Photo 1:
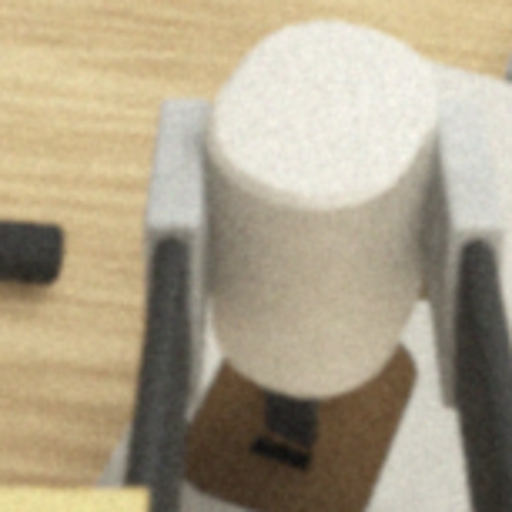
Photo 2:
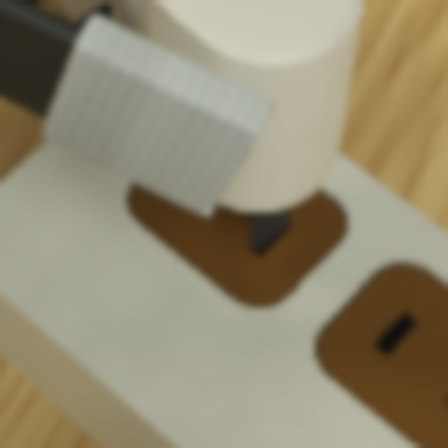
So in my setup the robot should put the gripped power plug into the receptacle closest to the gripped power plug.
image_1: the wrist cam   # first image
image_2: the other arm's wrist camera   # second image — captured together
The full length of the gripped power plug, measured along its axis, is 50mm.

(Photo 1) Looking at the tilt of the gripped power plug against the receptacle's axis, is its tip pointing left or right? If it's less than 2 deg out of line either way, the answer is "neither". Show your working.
Tip at [313, 394]
50 mm back along its center line: [322, 104]
If it were straight, that would be at [334, 86]
The difference has a component of 10.3 px left
At about 9.64 px/mm, that's 10.3 / 9.64 = 1.1 mm
Its upper end leans asin(1.1 / 50) = 1° that way, so its tip points right
Answer: neither
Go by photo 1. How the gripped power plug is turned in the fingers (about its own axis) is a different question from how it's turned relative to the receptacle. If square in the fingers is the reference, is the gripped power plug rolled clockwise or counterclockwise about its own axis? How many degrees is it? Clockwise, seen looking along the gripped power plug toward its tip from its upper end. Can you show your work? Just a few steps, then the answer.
Across its tip, its midline runs from [290, 384] to [337, 405]
Square in the fingers, that would run from [287, 394] to [339, 394]
So it's rolled about 26° clockwise
Answer: 26 deg clockwise
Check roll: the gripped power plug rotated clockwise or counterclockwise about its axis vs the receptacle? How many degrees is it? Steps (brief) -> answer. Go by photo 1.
Across its tip, its midline runs from [290, 384] to [337, 405]
Matched to the receptacle, that would run from [289, 386] to [338, 403]
So it's rolled about 5° clockwise
Answer: 5 deg clockwise
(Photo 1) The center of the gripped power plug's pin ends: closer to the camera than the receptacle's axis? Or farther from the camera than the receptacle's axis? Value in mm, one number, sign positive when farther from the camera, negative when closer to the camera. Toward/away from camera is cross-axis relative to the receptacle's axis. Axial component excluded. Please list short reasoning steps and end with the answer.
Photo 1: tip at [313, 394], receptacle at [300, 410]
Photo 2: tip at [237, 209], receptacle at [237, 210]
Let g be the gap along the axis, d the offset away from photo 1's camera, and s the offset to the right in photo 1
s ≈ 1.5 mm
In photo 1 it looks 1.9 mm out along the axis: 0.6 g + 0.8 d = 1.9
In photo 2 it looks 0.0 mm across the axis (right is positive): 0.97 d - 0.25 s = 0.0
Solving: g = 2.7 mm, d = 0.4 mm
Answer: 0.4
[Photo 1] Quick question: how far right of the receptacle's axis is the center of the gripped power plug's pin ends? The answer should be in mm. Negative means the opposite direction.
1.5
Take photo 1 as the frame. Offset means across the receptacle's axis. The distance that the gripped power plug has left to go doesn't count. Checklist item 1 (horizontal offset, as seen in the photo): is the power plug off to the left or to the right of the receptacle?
Right
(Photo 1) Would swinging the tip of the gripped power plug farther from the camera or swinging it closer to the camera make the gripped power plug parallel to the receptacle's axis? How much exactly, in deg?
3 deg closer
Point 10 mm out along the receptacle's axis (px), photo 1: [303, 356]
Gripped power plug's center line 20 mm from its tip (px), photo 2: [243, 128]
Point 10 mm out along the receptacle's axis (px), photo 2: [243, 174]
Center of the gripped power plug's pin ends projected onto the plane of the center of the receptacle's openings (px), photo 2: [235, 219]
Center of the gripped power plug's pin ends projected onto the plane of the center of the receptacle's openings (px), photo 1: [313, 408]
